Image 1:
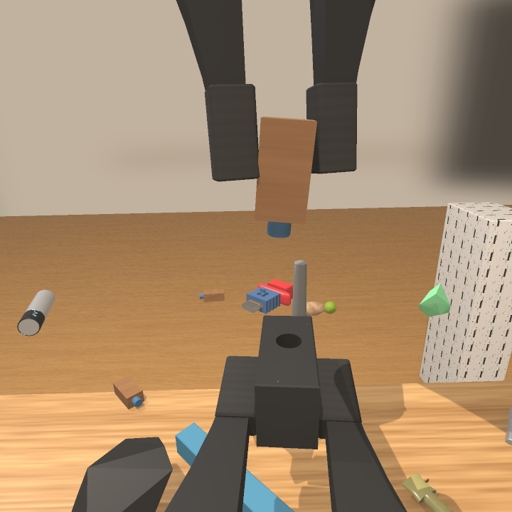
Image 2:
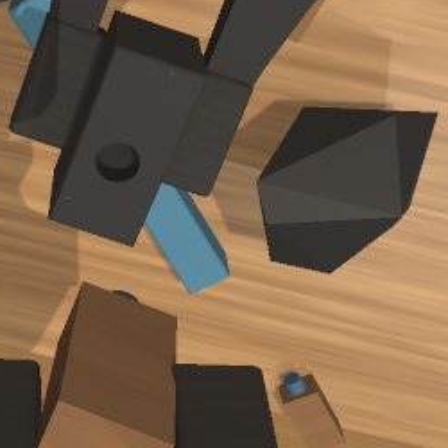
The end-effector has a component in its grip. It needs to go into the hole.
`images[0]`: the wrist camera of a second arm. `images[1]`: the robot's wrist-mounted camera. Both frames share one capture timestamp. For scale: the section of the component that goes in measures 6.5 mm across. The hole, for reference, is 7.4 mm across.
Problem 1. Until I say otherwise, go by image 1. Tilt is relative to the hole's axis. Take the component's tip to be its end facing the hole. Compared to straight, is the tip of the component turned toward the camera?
No
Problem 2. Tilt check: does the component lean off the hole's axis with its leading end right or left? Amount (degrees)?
Left, 5.2°
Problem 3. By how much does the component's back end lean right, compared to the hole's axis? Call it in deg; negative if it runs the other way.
+5.2
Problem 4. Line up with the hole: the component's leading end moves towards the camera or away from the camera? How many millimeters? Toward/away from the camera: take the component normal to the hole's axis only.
Towards, 7.7 mm
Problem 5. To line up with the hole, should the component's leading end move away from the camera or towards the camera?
Towards
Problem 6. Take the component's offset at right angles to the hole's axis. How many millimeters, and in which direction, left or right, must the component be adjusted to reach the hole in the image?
2.8 mm, right
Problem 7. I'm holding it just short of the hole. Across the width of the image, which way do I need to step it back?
To the right.
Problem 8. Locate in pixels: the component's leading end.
(278, 234)
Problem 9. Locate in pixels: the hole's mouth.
(288, 340)
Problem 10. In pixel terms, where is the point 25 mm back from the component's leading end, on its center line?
(287, 139)
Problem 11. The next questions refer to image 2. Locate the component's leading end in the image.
(119, 309)
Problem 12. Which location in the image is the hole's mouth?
(117, 162)
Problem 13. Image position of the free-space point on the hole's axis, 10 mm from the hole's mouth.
(117, 191)
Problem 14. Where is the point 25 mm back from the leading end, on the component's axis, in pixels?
(103, 428)
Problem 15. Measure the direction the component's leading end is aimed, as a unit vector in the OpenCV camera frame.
[0.17, -0.32, 0.93]
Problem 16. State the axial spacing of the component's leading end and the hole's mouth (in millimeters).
29.1 mm
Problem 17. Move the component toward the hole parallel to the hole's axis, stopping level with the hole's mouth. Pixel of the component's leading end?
(118, 206)
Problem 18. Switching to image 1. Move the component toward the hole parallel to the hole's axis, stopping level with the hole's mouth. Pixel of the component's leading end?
(279, 326)
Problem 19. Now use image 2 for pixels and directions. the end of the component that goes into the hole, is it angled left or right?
right
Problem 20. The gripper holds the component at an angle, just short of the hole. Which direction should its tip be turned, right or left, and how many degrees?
Left, 4.3 degrees
